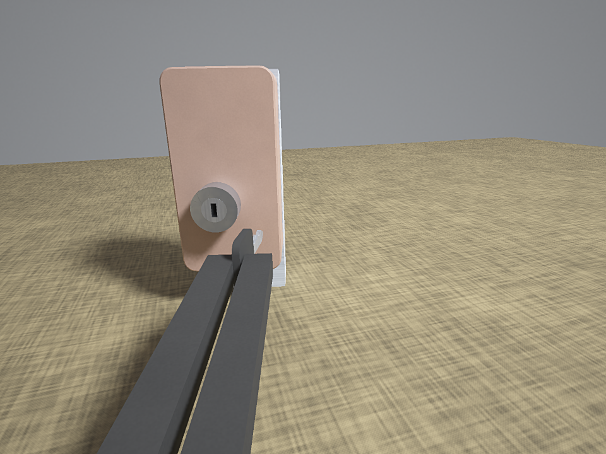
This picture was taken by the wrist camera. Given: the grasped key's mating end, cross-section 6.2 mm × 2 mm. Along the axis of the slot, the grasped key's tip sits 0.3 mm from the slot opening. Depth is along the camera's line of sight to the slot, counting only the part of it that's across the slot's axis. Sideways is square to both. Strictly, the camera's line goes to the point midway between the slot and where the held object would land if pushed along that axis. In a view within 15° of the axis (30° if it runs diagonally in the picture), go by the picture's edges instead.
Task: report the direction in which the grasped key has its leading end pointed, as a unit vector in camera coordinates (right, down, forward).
[0.10, -0.32, 0.94]
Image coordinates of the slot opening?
(213, 210)
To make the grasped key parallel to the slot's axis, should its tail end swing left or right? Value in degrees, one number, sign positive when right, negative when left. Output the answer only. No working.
6
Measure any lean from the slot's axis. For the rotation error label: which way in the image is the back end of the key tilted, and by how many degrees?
Left, 6°
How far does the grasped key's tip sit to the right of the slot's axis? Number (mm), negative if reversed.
25.1
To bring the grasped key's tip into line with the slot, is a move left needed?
Yes
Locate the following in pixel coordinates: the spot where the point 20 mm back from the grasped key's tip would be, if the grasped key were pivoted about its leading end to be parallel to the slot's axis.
(256, 248)
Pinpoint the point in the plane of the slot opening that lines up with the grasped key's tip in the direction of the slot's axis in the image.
(260, 232)
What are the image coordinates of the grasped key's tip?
(260, 233)
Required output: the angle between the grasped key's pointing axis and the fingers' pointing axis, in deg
7
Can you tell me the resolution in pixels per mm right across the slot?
2.1
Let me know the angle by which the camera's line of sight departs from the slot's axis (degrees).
21
